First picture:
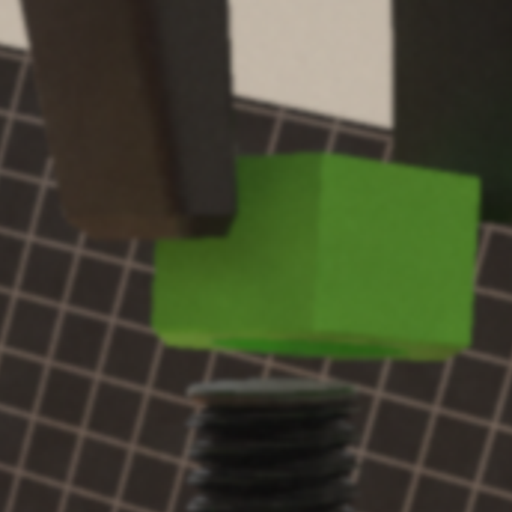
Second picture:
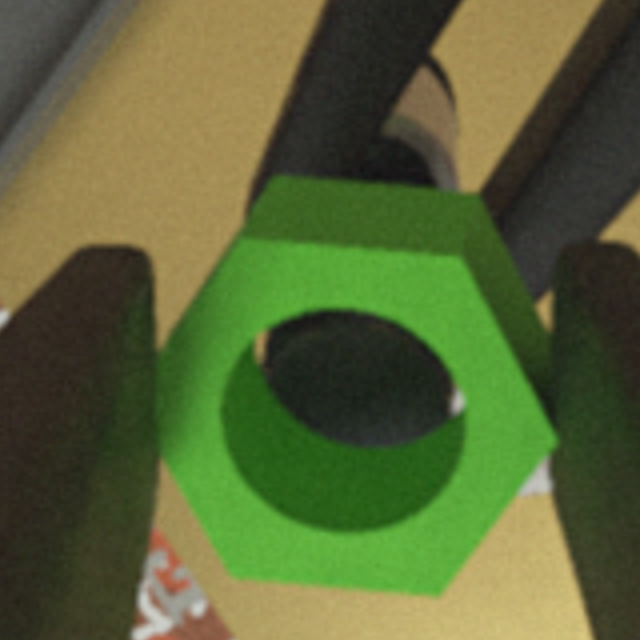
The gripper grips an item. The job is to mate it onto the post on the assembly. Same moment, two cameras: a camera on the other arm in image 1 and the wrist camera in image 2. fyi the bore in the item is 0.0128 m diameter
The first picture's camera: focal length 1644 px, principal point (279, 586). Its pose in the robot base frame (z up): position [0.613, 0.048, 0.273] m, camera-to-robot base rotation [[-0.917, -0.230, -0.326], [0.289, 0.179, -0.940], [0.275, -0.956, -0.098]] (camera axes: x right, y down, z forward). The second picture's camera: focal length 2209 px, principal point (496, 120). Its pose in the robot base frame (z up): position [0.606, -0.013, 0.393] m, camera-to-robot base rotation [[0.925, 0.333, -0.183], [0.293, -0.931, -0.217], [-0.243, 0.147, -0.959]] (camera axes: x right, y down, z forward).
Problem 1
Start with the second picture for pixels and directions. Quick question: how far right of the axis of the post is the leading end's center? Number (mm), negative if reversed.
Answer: 0.6

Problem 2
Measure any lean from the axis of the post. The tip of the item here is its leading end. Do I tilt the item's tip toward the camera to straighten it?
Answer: No.

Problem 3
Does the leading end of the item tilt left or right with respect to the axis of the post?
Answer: Right

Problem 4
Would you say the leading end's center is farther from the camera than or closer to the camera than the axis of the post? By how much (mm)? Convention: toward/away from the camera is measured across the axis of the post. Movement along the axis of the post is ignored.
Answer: Closer, 5.6 mm

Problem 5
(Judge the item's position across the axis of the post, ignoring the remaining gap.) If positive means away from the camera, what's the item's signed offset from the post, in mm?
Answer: -5.6 mm
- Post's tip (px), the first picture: (273, 385)
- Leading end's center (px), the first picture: (308, 347)
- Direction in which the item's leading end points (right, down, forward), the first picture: [-0.05, 1.00, 0.08]
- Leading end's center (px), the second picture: (368, 344)
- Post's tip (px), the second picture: (353, 420)
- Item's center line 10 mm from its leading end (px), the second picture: (343, 420)
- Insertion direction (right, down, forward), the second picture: [-0.04, -0.24, 0.97]
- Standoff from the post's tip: 2.7 mm
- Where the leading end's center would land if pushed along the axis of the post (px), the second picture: (368, 328)
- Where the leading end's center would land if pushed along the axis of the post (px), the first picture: (308, 390)

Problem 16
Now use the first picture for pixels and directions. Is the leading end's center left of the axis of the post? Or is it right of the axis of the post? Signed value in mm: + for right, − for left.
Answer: 2.3
